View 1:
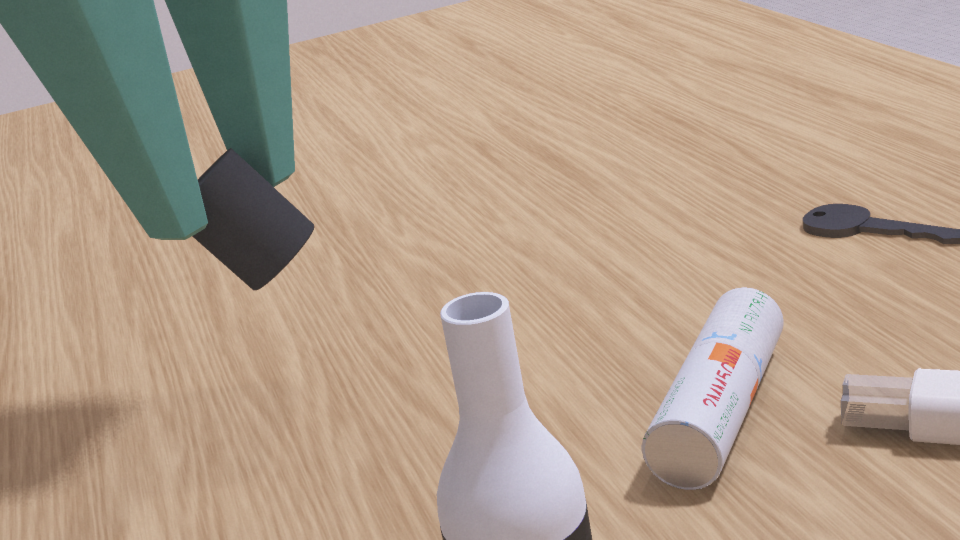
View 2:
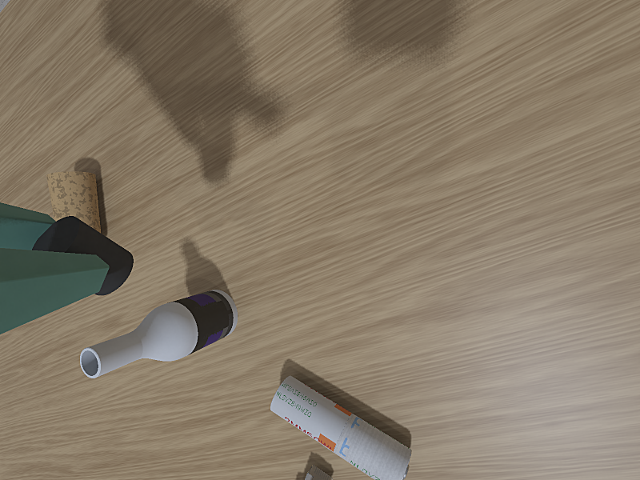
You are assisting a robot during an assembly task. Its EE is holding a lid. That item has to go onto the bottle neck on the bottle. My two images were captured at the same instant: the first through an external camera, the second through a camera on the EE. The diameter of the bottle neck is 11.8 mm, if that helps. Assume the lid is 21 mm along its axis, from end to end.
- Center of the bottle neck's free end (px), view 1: [474, 307]
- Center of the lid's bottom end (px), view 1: [284, 257]
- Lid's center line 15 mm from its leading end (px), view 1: [224, 203]
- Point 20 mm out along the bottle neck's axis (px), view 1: [453, 198]
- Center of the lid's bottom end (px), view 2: [112, 272]
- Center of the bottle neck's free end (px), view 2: [89, 363]
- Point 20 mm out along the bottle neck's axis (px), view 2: [28, 386]
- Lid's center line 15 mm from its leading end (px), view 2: [73, 250]
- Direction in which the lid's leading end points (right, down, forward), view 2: [0.33, 0.51, 0.79]
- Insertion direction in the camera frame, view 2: [0.40, -0.07, 0.91]
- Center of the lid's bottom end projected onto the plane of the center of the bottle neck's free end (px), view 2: [125, 270]
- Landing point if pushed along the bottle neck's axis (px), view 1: [290, 280]

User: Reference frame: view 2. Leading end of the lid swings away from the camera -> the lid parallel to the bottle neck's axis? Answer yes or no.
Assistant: No

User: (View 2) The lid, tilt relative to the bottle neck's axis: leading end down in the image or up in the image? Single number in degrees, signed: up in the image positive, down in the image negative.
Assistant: -33

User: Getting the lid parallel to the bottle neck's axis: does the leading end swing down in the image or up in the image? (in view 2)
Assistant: Up

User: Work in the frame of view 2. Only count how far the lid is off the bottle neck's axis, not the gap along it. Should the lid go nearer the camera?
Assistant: No

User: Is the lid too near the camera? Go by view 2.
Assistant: Yes
